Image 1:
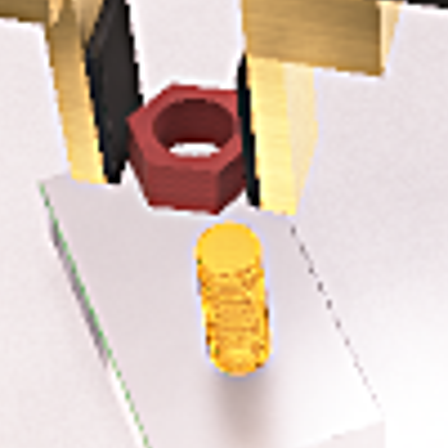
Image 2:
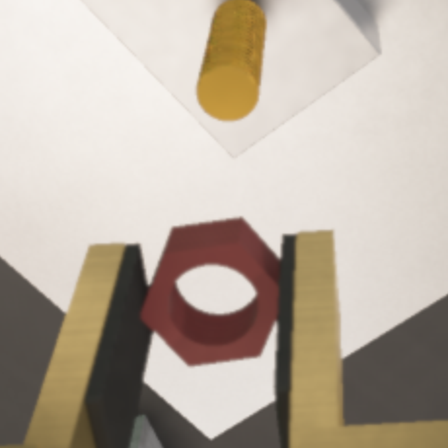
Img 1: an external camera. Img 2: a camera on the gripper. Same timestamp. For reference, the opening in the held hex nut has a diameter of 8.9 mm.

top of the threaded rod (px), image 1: (227, 247)
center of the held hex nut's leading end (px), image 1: (194, 171)
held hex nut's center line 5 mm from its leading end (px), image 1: (194, 138)
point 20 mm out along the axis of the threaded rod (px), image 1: (215, 148)
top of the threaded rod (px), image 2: (227, 95)
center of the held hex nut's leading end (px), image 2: (218, 275)
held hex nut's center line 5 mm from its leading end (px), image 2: (214, 297)
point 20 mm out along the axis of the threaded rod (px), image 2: (213, 179)
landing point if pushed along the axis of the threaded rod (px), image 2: (235, 151)
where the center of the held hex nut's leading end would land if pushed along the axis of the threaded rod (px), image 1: (212, 303)
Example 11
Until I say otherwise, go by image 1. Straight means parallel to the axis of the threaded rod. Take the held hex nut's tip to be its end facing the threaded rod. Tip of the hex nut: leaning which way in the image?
Left
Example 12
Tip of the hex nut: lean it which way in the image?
Right
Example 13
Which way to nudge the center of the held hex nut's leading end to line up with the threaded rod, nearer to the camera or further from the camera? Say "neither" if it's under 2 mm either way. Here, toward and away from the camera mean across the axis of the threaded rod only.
further
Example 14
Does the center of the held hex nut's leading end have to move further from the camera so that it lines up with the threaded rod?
yes
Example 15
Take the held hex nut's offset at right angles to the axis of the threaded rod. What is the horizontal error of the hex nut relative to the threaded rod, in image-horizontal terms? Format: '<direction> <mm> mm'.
left 2.6 mm
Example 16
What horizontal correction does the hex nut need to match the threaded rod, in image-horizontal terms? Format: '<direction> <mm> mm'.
right 2.6 mm
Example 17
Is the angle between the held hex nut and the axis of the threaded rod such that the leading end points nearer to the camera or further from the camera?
nearer
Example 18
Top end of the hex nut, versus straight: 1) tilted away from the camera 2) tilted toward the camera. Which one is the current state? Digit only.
1
